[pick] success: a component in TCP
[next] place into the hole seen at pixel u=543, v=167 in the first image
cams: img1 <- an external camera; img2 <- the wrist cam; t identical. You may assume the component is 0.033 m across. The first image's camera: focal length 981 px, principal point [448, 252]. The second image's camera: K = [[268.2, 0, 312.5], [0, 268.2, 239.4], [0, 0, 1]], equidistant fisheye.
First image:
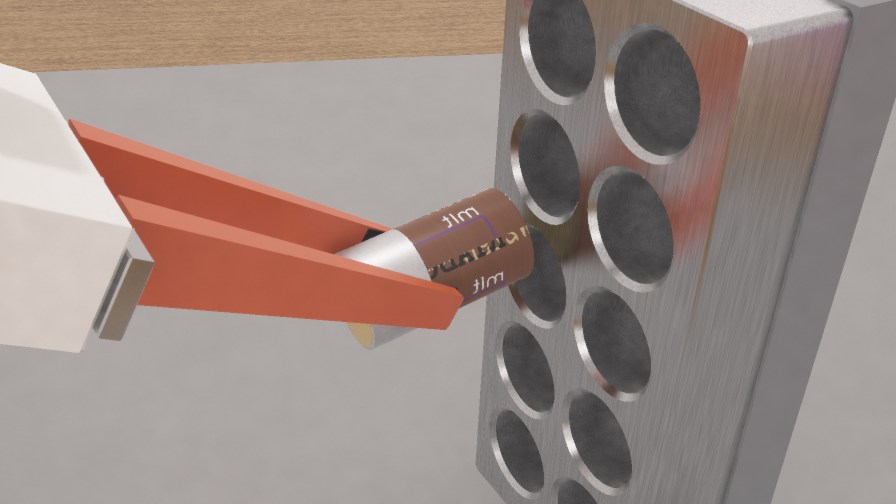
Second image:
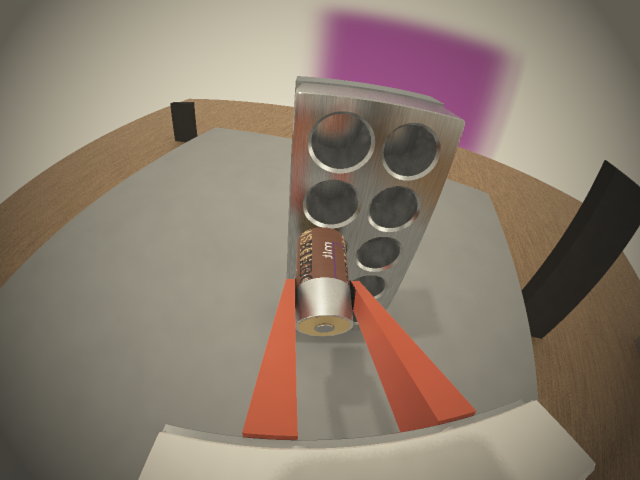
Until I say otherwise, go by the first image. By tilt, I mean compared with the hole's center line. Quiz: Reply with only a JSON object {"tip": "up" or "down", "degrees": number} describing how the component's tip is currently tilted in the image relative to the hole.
{"tip": "up", "degrees": 7}
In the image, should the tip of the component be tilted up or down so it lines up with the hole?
down
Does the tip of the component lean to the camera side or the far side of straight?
It leans to the camera side, by 4°.
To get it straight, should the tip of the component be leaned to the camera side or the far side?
Lean it 4° to the far side.
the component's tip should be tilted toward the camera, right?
no
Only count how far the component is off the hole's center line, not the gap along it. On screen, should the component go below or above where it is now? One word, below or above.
above
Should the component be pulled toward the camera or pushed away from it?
pulled
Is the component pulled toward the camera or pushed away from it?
pushed
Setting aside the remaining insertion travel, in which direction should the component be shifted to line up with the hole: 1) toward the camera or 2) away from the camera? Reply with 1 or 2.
1
